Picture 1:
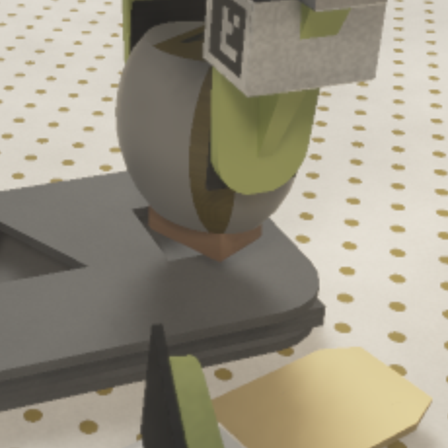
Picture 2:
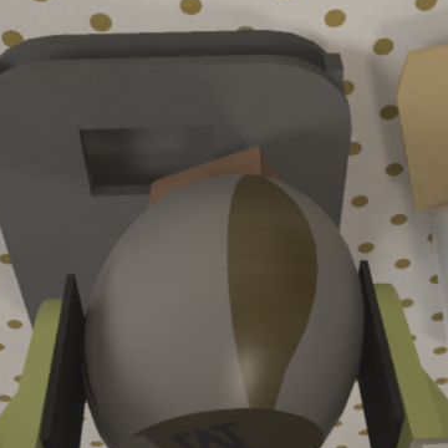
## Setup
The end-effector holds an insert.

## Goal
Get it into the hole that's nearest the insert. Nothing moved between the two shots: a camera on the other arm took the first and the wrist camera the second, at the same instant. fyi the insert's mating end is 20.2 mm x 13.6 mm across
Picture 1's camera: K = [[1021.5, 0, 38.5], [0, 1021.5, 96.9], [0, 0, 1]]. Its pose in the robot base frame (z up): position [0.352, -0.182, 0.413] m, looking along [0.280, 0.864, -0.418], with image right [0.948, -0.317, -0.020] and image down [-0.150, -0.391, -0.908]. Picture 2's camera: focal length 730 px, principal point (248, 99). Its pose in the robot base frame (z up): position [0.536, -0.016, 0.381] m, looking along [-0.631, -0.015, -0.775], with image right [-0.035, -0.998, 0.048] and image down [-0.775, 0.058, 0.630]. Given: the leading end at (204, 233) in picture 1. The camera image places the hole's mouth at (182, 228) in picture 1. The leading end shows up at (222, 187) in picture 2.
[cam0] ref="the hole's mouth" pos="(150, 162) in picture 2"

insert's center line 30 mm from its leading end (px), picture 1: (206, 108)
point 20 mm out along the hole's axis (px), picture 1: (185, 151)
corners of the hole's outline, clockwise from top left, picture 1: (131, 209), (194, 198), (237, 248), (168, 260)
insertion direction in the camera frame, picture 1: [0.02, 0.91, 0.42]
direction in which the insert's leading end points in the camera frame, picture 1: [0.05, 0.92, 0.40]
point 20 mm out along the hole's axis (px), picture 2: (143, 250)
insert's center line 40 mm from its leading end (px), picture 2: (219, 412)
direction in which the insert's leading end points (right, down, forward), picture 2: [-0.02, -0.65, 0.76]
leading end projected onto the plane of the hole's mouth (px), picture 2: (221, 162)
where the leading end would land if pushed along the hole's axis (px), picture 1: (203, 257)
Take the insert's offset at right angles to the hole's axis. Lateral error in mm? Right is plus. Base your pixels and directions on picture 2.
13 mm
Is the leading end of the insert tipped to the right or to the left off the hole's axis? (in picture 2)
right
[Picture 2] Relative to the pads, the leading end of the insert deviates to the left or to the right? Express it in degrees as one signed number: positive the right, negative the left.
2.5
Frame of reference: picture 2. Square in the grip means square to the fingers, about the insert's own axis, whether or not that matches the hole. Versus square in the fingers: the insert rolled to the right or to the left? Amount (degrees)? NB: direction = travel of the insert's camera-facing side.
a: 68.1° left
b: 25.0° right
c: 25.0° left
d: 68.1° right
c
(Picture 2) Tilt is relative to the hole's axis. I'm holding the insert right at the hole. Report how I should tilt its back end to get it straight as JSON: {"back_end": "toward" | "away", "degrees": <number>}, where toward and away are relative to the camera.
{"back_end": "toward", "degrees": 1.7}
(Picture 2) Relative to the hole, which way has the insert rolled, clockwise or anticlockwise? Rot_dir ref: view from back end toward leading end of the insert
anticlockwise
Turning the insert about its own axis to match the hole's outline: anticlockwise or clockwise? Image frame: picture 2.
clockwise
